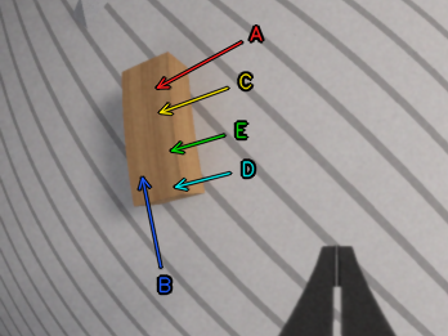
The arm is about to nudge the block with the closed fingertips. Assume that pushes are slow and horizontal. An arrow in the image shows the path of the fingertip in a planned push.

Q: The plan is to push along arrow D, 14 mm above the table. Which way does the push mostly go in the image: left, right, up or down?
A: left

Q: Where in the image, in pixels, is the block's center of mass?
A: (159, 130)

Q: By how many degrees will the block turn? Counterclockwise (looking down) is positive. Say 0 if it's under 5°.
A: -20
